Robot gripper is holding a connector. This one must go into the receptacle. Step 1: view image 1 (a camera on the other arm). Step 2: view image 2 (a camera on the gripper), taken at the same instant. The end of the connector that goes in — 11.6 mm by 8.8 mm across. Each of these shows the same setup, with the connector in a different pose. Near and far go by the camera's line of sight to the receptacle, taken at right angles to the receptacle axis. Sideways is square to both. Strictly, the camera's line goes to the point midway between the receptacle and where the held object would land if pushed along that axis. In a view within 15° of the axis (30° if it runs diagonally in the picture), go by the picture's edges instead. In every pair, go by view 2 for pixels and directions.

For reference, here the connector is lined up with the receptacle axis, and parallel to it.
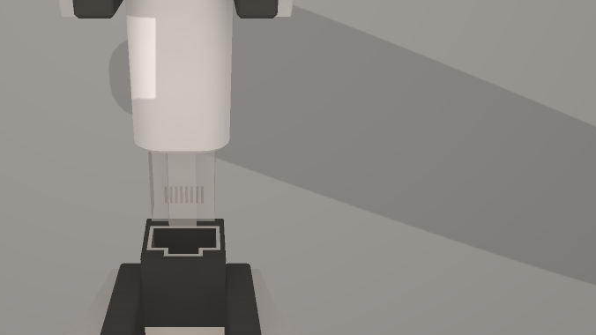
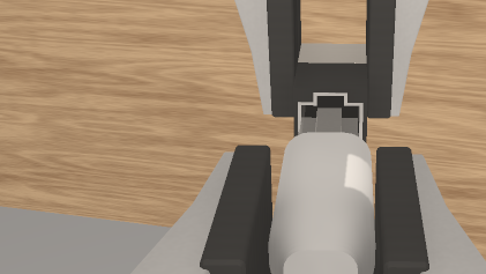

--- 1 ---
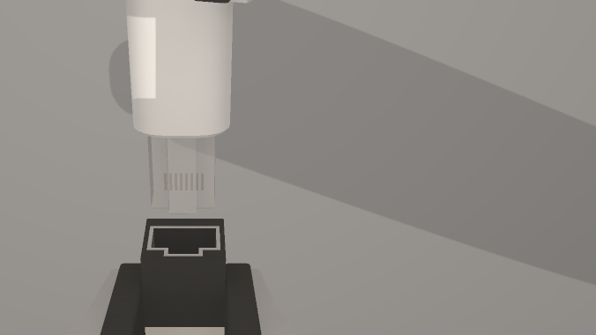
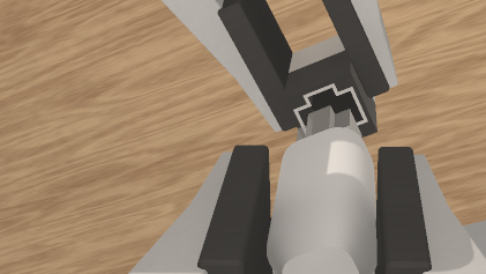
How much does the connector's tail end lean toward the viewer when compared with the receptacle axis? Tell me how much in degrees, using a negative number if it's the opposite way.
0
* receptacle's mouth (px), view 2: [330, 115]

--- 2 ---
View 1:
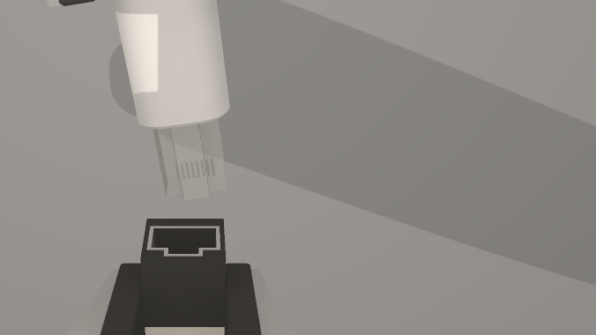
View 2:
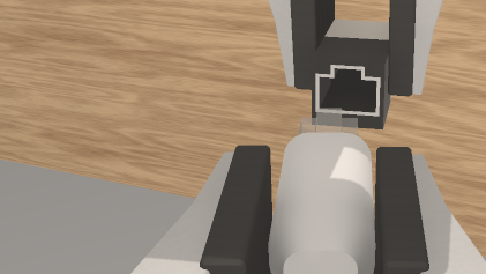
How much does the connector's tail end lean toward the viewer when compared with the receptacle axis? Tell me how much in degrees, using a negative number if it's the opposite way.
3
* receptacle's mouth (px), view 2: [347, 94]

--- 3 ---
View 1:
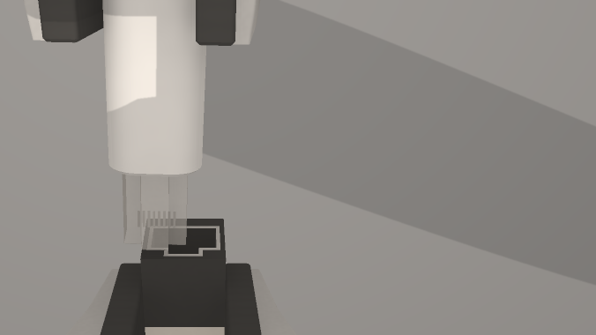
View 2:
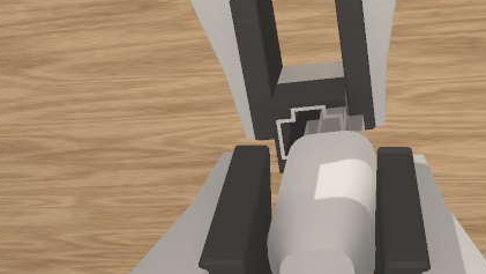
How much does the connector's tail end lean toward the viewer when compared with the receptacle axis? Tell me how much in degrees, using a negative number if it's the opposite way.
-4
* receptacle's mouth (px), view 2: [311, 136]

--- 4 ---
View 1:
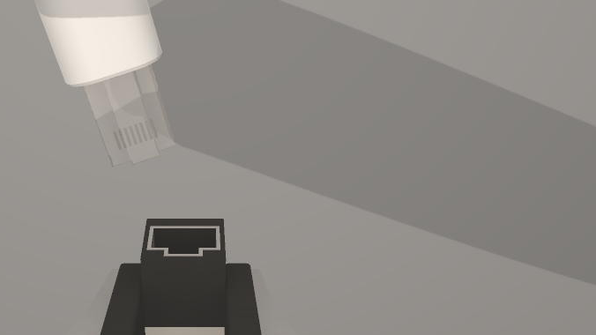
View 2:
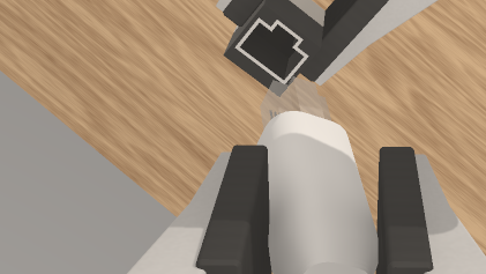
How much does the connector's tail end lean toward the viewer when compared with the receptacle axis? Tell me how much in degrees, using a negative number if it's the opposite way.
-8
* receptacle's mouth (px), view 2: [271, 51]

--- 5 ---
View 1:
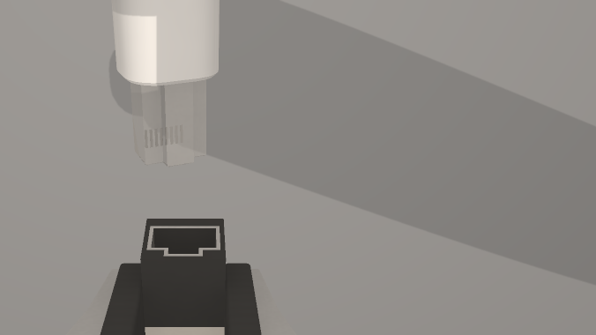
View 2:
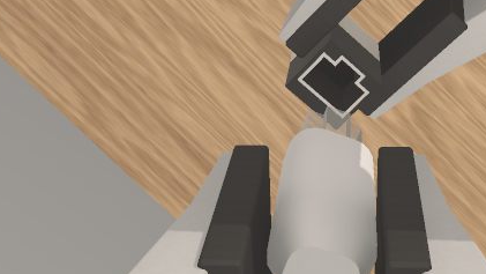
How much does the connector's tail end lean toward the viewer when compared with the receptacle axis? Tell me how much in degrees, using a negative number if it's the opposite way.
0
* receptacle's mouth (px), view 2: [333, 86]
